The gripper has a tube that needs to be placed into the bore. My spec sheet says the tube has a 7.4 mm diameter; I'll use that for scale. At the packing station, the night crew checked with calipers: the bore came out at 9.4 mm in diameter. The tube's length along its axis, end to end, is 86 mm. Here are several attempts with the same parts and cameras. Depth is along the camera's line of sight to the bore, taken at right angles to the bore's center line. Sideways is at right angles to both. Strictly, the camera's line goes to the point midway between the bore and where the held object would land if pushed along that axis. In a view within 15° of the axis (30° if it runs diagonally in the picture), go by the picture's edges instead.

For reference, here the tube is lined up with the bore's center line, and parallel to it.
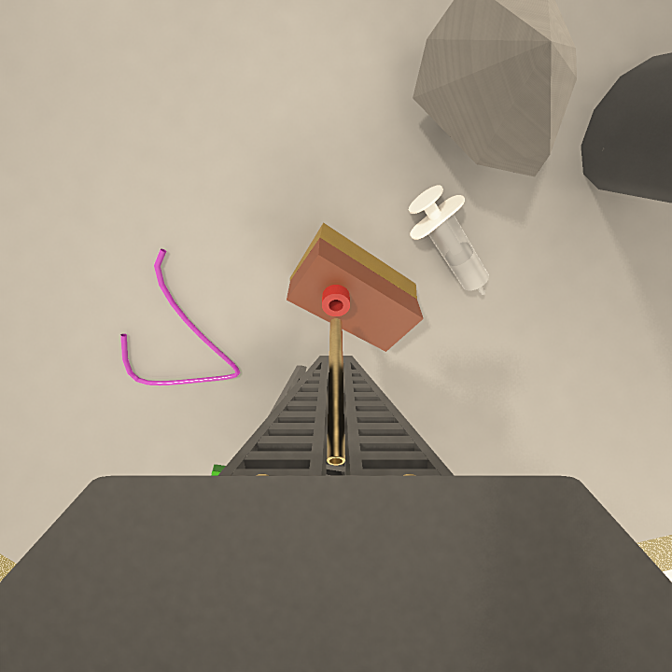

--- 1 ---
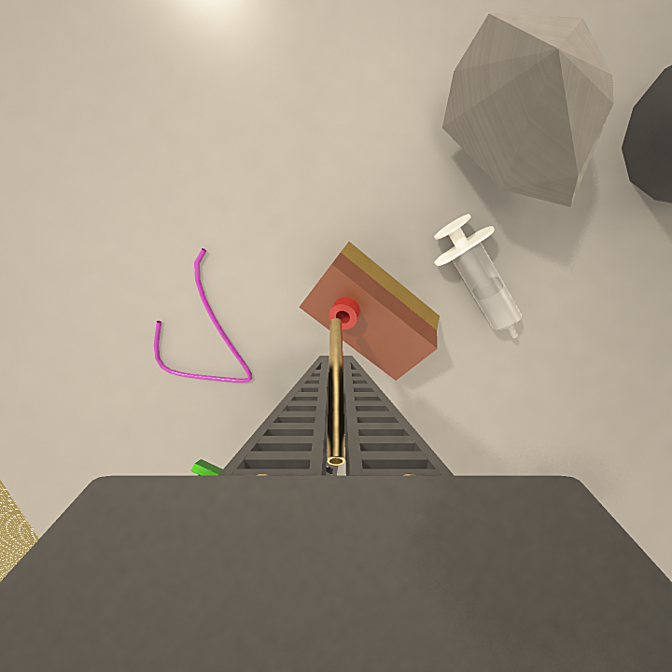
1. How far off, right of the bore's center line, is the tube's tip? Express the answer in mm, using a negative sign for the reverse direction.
-2.3

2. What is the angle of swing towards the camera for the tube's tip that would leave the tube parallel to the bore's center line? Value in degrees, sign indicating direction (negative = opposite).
-4
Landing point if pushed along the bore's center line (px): (340, 313)

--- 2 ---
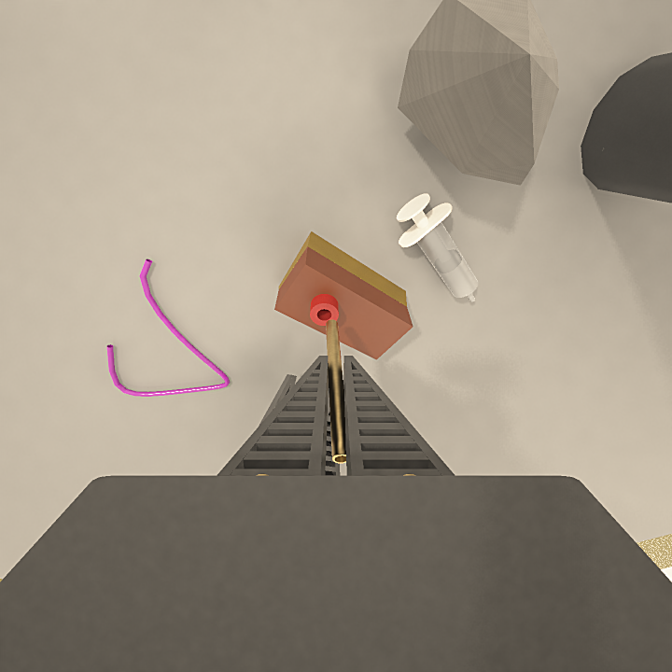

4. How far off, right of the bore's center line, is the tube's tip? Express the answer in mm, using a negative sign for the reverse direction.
4.7

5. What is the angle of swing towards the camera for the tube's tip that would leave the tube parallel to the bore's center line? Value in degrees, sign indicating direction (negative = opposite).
1
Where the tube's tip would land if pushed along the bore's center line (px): (331, 312)

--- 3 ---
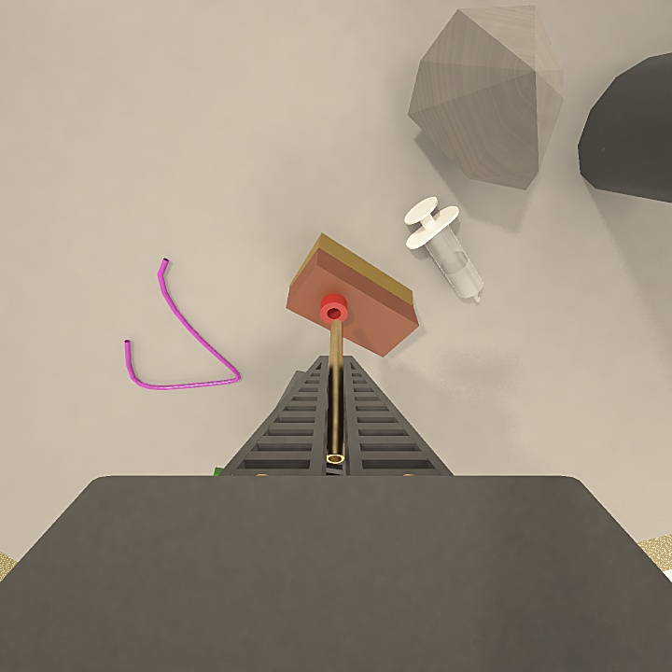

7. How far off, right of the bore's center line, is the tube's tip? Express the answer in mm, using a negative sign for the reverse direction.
1.8

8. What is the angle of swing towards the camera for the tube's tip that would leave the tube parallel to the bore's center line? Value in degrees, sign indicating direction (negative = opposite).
2
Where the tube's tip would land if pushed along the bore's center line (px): (336, 305)

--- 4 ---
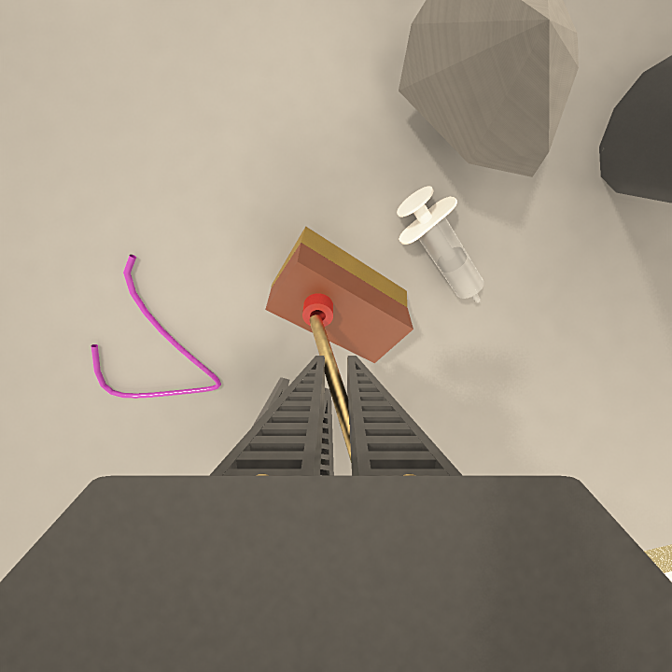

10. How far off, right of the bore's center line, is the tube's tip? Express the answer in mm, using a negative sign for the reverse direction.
-1.3

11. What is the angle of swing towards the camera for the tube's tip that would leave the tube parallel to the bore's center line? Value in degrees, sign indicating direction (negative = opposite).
-5
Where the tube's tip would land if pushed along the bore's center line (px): (315, 316)
